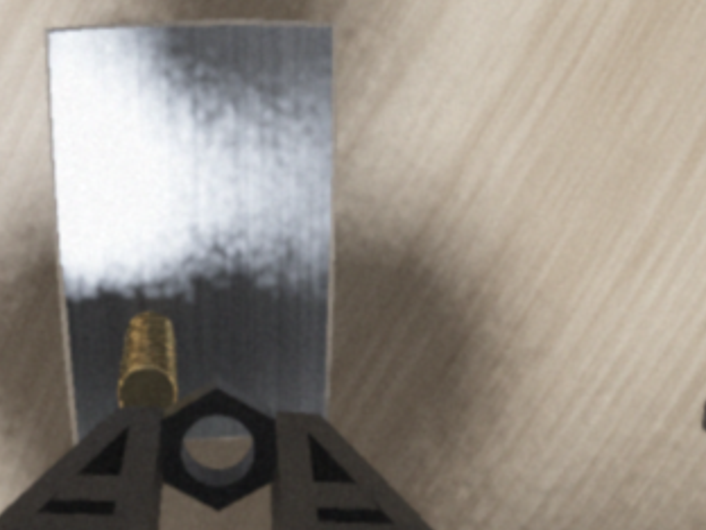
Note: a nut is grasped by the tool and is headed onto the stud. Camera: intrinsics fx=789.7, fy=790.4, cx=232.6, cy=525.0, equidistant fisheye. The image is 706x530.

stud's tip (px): [147, 394]
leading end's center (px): [218, 436]
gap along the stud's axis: 6.0 mm
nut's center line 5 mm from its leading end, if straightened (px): [222, 458]
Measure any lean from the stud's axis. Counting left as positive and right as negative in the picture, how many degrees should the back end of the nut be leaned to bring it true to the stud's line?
-4°
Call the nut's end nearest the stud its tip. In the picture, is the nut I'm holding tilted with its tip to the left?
No
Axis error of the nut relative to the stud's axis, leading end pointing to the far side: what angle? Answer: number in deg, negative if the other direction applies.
9
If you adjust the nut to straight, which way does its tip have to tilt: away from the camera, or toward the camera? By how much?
Toward the camera, 9 degrees
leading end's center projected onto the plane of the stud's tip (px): [214, 412]
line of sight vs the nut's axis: 15°
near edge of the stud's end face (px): [144, 365]
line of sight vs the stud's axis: 20°
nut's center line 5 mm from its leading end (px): [217, 450]
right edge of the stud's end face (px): [177, 391]
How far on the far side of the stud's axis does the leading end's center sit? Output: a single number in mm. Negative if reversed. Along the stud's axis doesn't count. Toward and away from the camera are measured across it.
2.4
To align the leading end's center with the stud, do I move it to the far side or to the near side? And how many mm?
near side, 2.4 mm
